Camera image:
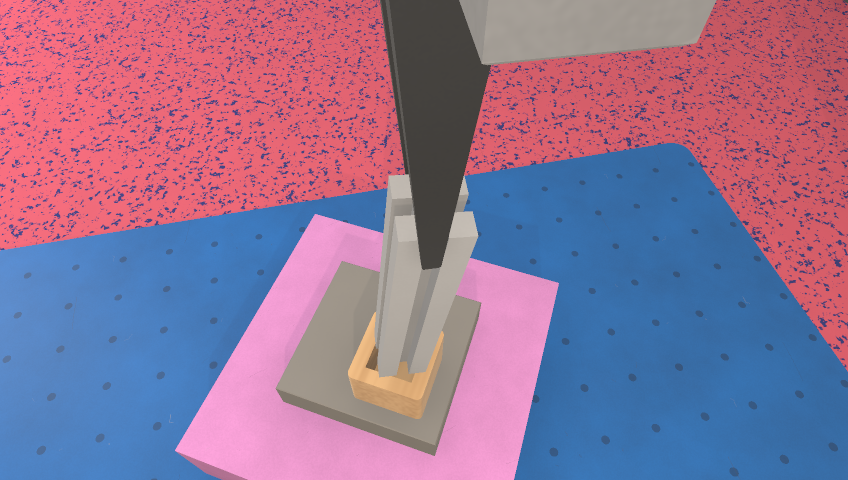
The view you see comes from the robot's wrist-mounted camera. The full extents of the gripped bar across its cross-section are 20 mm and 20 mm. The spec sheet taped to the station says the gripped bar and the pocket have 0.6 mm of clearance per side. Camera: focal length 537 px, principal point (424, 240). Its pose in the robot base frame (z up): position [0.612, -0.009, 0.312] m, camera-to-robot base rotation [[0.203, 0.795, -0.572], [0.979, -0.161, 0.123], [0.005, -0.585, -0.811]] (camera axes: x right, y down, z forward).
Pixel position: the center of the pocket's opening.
(396, 353)
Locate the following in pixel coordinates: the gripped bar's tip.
(399, 352)
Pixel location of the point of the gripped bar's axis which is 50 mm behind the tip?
(409, 306)
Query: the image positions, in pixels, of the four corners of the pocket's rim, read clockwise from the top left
(383, 325), (427, 339), (411, 382), (365, 367)
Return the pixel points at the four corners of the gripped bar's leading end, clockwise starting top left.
(374, 332), (418, 328), (425, 372), (379, 377)
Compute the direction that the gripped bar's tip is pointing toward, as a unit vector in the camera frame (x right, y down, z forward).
[-0.11, 0.51, 0.86]
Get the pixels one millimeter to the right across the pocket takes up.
2.3
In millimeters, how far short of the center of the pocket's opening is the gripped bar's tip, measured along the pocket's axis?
4 mm
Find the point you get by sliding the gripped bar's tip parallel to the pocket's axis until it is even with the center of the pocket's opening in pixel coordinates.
(399, 355)
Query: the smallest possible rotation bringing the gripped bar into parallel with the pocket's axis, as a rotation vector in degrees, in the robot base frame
[5, -6, 0]
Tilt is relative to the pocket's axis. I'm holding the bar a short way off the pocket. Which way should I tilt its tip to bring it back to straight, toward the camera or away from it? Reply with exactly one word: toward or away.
toward
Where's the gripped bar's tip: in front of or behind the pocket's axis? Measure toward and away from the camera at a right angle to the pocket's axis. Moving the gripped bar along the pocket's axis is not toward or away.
in front
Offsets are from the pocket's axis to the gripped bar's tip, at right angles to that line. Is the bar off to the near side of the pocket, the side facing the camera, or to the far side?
near
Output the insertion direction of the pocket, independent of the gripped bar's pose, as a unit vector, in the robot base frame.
[0.00, 0.00, -1.00]
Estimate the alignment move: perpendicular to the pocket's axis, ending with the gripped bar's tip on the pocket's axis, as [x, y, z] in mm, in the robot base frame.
[-1.4, -1.1, 0.0]
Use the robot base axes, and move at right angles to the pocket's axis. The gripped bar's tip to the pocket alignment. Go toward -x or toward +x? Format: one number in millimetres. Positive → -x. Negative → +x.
1
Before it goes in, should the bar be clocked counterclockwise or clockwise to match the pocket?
clockwise
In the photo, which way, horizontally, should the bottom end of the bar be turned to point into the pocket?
Right
